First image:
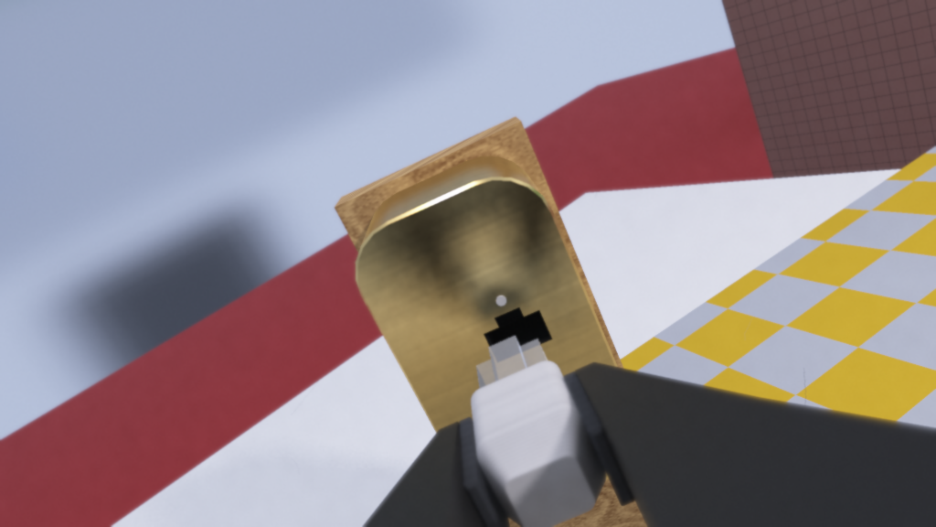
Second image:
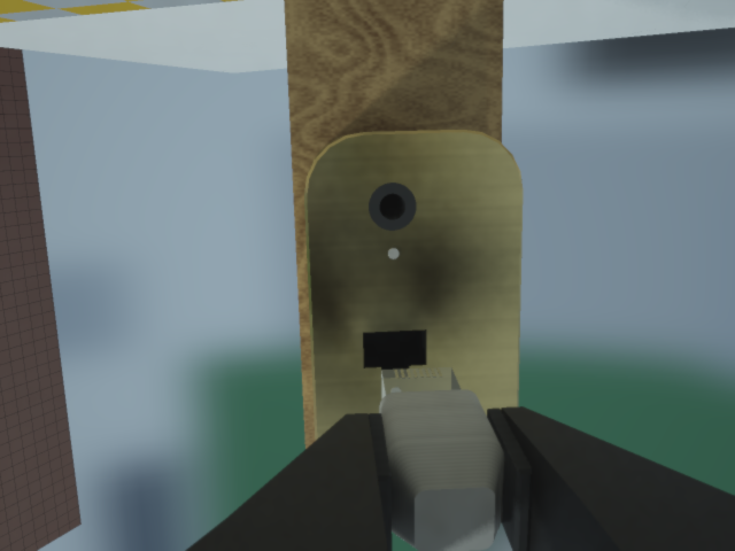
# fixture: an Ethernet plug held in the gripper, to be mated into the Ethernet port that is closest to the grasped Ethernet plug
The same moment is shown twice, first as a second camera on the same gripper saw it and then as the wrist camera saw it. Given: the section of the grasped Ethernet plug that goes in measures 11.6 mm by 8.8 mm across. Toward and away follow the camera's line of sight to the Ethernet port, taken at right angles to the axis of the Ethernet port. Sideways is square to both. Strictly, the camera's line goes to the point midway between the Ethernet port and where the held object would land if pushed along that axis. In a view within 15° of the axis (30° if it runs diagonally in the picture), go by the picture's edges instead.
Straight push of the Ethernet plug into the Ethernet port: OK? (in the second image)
No. Tilt the Ethernet plug's rear end 3° to the right and 2° toward the viewer, pivoting on its tip. Shift the Ethernet plug 1 mm to the left and 2 mm toward the viewer. Then push it straight in.
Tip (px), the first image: x=514, y=367
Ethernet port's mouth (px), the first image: x=518, y=336
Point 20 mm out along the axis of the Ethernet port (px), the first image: x=532, y=387
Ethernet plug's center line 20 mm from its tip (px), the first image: x=530, y=425
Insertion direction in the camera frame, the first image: [-0.04, -0.31, 0.95]
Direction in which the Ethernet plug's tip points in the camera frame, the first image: [-0.05, -0.25, 0.97]
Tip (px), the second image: x=416, y=386
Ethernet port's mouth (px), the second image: x=395, y=349
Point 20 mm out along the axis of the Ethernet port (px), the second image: x=409, y=387
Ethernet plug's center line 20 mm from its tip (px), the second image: x=433, y=446
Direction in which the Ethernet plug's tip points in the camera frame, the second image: [-0.05, -0.25, 0.97]
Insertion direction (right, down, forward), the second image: [-0.07, -0.20, 0.98]
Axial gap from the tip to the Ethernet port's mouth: 15 mm
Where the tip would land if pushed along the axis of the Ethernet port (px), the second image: x=404, y=358
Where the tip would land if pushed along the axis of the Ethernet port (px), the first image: x=505, y=332
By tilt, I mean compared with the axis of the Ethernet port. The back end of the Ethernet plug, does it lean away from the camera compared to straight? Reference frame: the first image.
No
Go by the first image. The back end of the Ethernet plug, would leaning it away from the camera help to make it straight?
Yes
